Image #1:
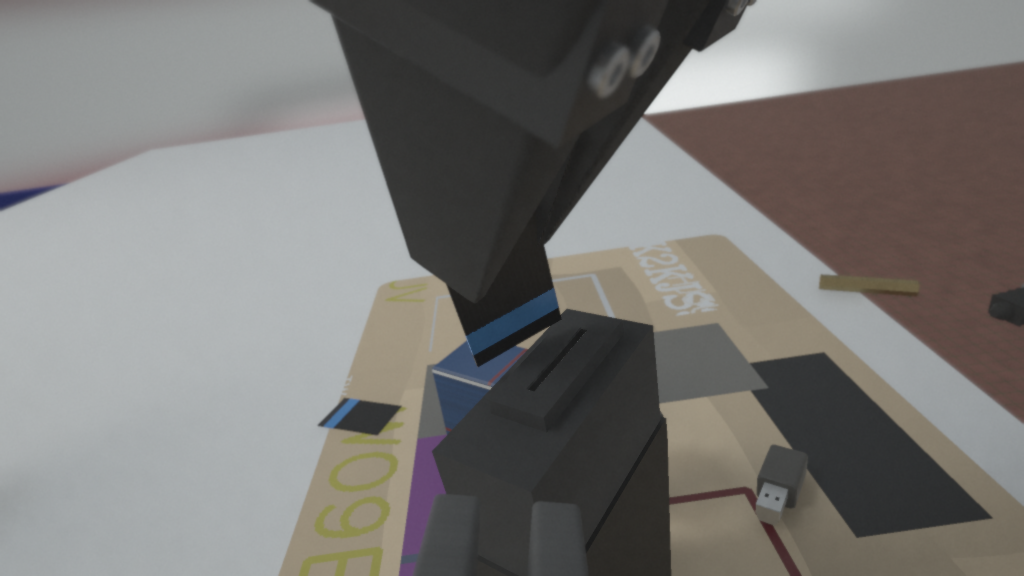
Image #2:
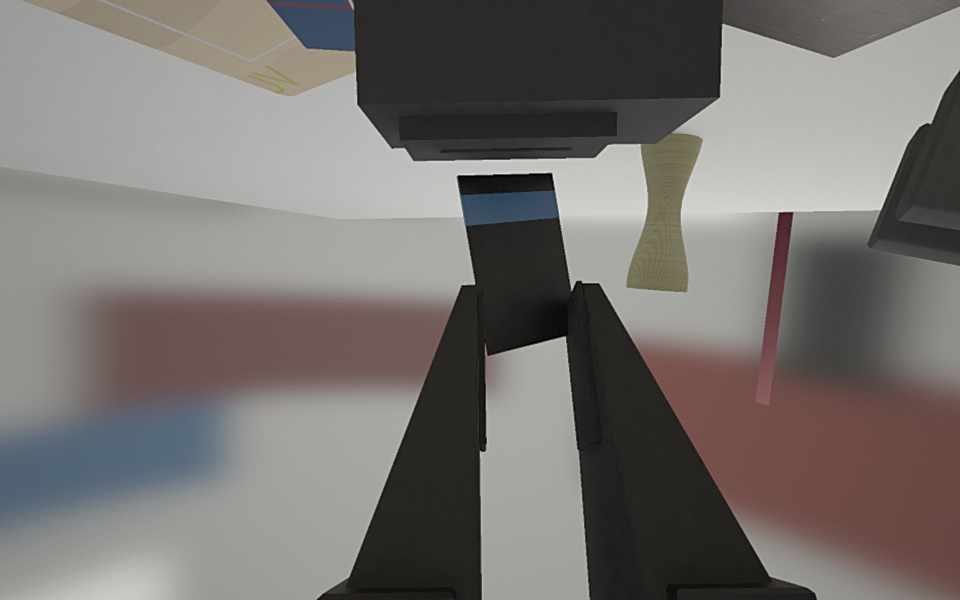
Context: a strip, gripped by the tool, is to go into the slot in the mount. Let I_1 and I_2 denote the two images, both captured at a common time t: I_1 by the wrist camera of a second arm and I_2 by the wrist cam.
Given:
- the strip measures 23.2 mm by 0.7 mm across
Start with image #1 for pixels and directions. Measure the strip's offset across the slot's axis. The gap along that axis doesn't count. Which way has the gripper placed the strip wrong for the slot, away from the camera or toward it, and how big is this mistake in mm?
Away from the camera, 5.5 mm.
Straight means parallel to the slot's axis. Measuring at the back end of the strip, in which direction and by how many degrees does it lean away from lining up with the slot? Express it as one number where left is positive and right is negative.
+3°
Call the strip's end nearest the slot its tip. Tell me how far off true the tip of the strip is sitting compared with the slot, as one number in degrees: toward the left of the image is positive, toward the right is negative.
-3°
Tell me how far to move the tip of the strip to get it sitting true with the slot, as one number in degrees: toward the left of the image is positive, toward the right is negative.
3°
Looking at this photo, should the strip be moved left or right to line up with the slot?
It should be moved right.
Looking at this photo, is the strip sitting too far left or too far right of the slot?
It's sitting too far left.
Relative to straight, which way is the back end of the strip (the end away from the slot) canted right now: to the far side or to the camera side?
Camera side
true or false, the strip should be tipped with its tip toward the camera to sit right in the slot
true
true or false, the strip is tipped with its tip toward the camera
false
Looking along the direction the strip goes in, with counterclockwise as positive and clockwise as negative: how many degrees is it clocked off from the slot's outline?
-28°
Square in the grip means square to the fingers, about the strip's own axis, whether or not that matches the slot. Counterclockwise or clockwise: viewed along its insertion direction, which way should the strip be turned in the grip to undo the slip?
It should be turned counterclockwise in the grip.
